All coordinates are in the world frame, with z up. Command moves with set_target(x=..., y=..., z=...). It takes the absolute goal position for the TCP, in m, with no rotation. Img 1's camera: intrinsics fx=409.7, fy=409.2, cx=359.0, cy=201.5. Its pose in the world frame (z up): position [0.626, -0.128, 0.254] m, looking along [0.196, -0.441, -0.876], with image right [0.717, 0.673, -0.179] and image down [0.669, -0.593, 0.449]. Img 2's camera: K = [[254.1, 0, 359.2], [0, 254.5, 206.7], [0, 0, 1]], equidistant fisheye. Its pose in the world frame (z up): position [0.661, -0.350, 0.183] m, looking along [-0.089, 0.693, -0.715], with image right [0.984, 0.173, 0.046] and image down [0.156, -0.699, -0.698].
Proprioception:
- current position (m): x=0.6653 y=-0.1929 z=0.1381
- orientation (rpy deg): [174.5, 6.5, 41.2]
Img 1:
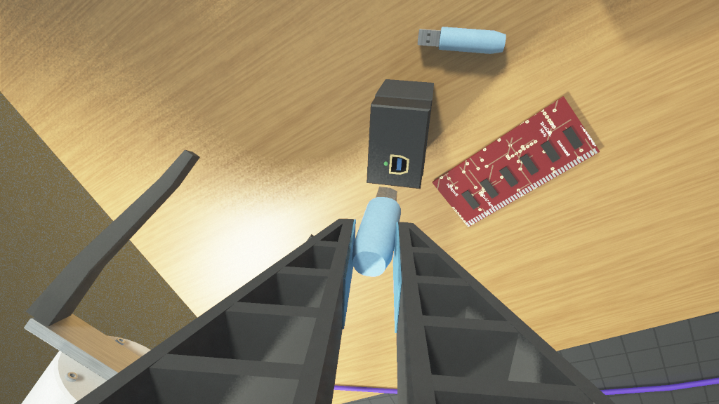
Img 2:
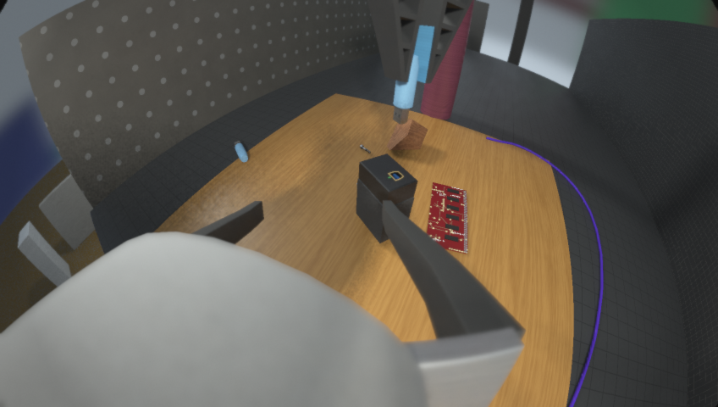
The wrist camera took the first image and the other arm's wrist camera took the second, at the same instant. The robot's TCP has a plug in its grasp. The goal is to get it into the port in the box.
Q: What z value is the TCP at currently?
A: 0.1381 m
